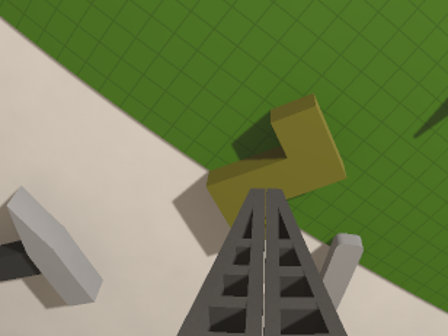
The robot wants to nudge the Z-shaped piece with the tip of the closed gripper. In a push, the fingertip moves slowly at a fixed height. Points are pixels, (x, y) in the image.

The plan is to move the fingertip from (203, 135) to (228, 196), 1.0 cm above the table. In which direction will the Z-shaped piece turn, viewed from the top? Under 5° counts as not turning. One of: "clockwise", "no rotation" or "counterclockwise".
counterclockwise
